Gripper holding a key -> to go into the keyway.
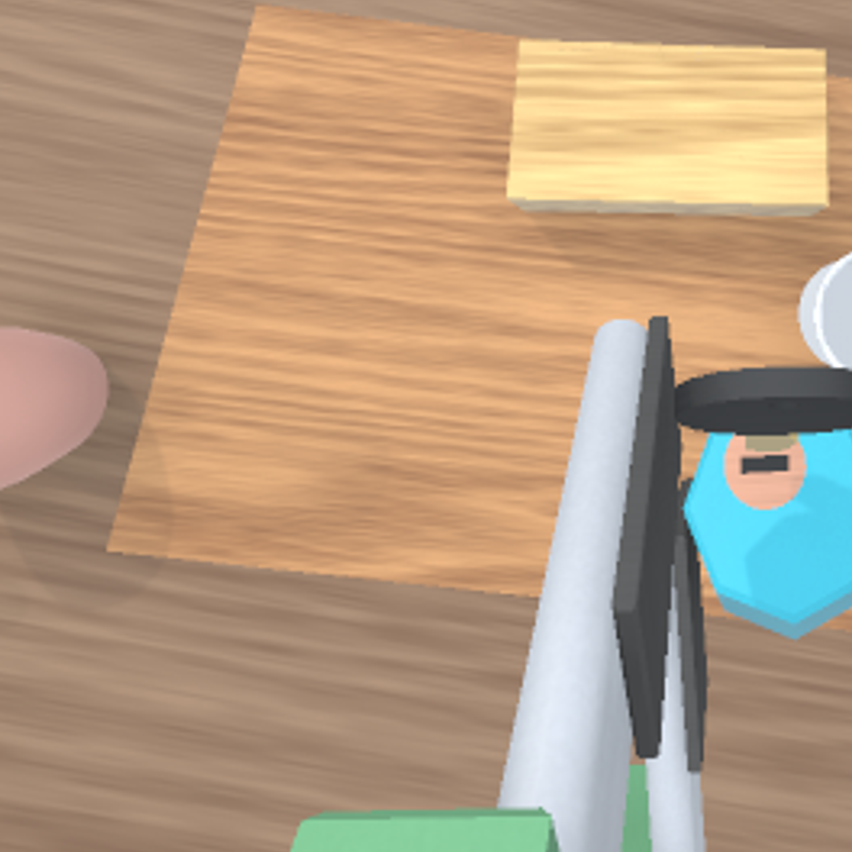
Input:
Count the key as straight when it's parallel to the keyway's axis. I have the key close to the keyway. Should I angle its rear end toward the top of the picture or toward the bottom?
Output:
Top
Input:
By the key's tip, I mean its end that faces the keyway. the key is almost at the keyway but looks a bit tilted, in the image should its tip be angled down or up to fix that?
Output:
its tip should be angled down.
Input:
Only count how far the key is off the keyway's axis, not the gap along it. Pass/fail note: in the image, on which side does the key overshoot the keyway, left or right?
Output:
Right
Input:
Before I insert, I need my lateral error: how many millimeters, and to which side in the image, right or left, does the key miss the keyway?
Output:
1.3 mm, right
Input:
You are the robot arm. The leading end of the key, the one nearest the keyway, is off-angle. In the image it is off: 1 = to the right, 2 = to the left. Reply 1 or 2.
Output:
2
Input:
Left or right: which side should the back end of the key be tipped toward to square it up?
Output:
Left
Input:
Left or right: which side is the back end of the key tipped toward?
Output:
Right
